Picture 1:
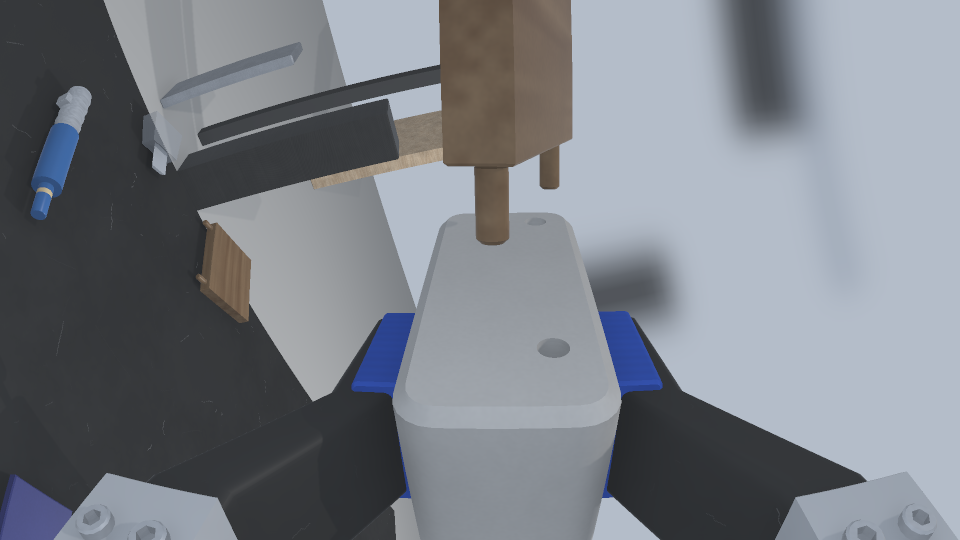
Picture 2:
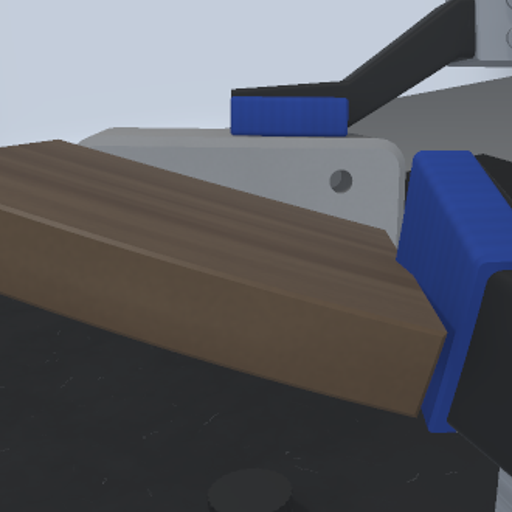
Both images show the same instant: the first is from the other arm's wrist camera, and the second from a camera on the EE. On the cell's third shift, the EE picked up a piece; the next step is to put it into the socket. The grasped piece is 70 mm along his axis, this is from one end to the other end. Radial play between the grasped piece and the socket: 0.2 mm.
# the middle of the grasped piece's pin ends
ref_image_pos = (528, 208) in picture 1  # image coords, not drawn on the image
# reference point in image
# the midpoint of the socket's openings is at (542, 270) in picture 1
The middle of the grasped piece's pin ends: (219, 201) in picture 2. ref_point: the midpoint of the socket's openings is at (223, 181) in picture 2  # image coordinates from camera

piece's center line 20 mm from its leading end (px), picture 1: (527, 89)
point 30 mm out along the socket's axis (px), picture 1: (545, 98)
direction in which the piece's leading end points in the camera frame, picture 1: [0.02, 0.95, 0.31]
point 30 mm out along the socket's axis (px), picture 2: (236, 200)
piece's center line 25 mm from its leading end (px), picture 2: (200, 222)
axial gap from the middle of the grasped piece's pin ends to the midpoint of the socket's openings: 11.1 mm
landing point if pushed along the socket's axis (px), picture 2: (215, 194)
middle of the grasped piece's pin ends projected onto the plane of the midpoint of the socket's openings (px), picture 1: (527, 266)
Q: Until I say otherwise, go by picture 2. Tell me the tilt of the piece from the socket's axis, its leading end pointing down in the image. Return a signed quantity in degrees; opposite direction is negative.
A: 0
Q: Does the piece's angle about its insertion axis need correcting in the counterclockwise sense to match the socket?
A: Yes.
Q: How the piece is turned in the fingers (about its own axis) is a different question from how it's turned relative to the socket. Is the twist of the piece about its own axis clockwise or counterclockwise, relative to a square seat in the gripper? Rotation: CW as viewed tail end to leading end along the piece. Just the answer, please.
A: clockwise
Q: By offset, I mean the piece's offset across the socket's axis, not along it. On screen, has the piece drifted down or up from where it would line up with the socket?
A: Down
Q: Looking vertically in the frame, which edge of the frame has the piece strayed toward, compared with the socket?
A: The bottom edge
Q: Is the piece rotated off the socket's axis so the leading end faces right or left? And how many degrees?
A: 10 deg right
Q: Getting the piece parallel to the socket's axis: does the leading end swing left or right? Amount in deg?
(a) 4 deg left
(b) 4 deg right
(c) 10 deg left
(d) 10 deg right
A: c
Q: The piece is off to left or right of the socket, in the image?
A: Left
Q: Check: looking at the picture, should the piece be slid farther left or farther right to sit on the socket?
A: Farther right
